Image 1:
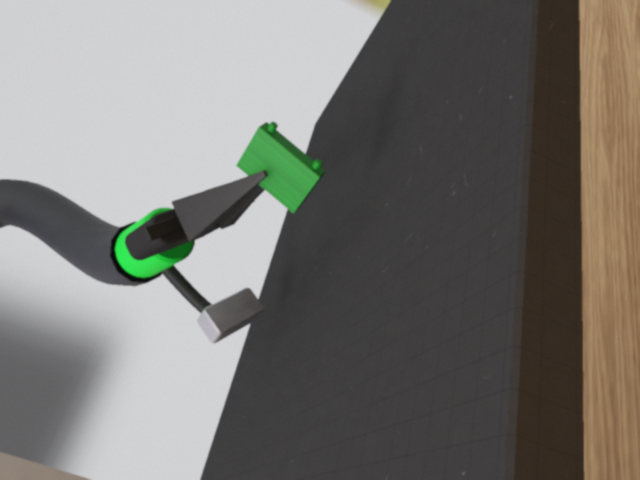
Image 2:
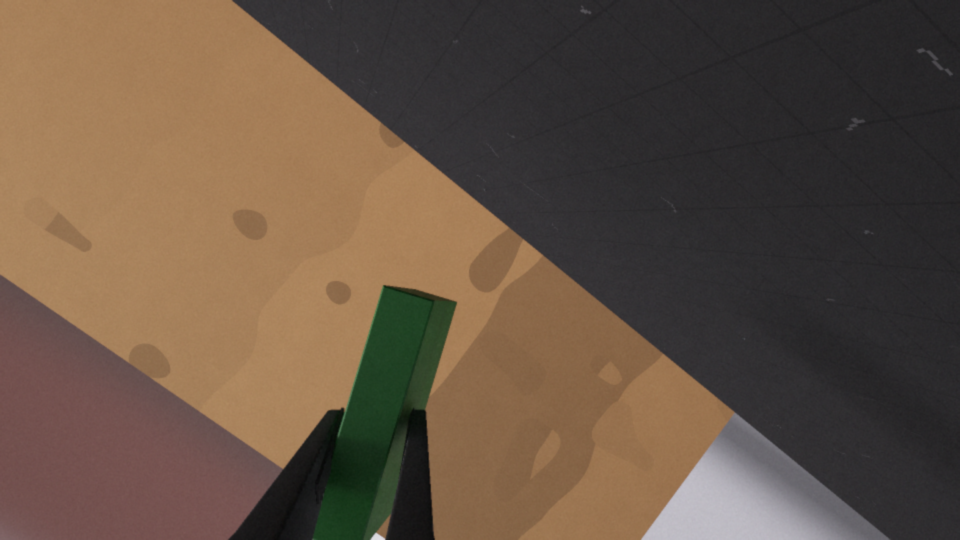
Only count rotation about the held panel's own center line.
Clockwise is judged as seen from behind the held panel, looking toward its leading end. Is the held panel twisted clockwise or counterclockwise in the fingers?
Clockwise
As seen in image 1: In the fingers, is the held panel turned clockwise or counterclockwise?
Counterclockwise
